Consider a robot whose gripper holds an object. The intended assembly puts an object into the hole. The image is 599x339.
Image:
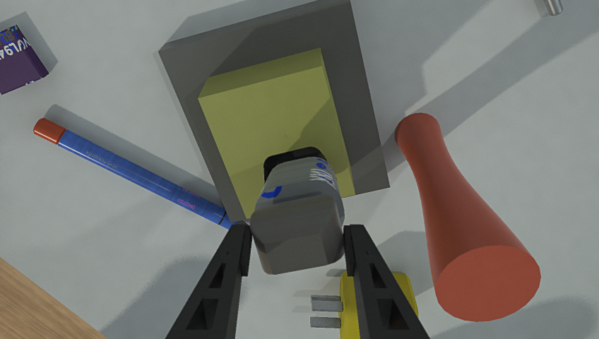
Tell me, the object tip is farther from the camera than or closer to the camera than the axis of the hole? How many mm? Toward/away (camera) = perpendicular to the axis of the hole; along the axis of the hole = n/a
closer, 0.6 mm
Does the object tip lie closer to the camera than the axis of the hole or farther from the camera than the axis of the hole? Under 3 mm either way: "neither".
neither
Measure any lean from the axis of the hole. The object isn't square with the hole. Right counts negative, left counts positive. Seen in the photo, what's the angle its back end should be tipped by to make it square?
-2.0°
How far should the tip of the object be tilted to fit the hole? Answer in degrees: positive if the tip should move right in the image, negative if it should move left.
-2.0°
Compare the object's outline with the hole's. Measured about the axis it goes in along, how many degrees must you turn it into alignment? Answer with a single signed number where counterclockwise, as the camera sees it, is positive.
+1.7 degrees
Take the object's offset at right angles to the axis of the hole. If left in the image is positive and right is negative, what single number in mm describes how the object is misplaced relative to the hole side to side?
-3.0 mm
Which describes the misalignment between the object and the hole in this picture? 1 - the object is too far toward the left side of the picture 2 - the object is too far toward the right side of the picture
2
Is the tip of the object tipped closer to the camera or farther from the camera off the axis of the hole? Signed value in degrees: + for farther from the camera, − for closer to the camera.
10.0
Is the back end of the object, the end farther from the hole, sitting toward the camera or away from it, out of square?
Toward the camera
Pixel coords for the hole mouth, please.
(295, 171)
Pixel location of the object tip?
(303, 171)
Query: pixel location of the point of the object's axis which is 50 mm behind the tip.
(298, 227)
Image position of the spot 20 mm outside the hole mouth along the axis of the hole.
(295, 197)
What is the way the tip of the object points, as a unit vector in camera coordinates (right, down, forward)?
[0.04, -0.34, 0.94]
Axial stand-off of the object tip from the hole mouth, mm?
1.7 mm
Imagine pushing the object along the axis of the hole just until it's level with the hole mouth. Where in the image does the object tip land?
(303, 169)
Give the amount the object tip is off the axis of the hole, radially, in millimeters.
3.1 mm
